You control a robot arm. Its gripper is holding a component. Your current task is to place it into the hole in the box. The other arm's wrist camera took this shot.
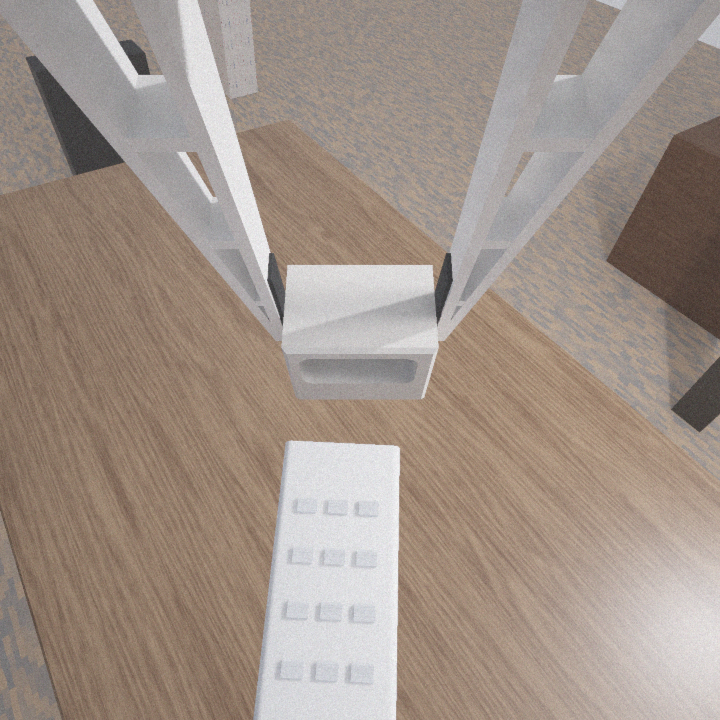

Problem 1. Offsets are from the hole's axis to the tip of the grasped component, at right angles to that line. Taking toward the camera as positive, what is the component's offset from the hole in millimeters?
2 mm
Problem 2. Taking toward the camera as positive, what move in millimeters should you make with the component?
-2 mm
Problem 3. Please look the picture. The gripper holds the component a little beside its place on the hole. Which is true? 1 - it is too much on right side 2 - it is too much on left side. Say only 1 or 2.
2
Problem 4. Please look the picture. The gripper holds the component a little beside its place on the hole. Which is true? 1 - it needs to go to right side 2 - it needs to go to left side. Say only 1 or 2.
1
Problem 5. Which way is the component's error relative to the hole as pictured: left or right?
Left
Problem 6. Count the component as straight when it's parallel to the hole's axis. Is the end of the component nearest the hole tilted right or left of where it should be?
right
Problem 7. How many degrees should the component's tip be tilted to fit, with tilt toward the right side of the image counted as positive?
-3°
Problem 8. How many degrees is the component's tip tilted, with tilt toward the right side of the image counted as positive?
3°
